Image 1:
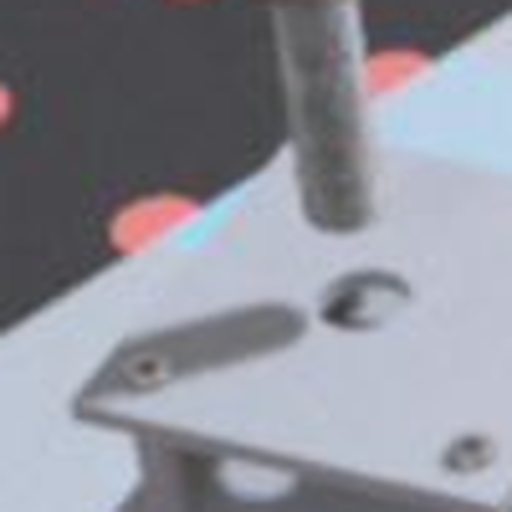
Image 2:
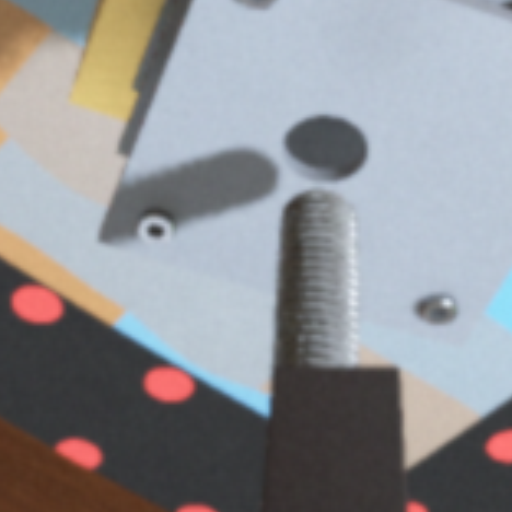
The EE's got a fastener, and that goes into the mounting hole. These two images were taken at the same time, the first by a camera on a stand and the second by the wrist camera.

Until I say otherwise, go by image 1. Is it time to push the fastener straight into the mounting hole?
Yes. It's lined up and straight, so slide it straight in.
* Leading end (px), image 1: (345, 211)
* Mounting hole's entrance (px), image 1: (363, 300)
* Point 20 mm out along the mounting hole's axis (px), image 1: (336, 131)
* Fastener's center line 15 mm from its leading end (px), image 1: (325, 81)
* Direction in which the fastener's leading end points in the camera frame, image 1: [0.07, 0.80, 0.59]
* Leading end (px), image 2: (319, 216)
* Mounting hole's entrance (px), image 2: (325, 149)
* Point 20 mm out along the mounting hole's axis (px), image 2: (320, 277)
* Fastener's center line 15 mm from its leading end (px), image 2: (316, 320)
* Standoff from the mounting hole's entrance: 1.08 cm
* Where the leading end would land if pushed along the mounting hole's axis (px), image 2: (321, 150)
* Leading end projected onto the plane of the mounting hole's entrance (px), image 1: (359, 301)
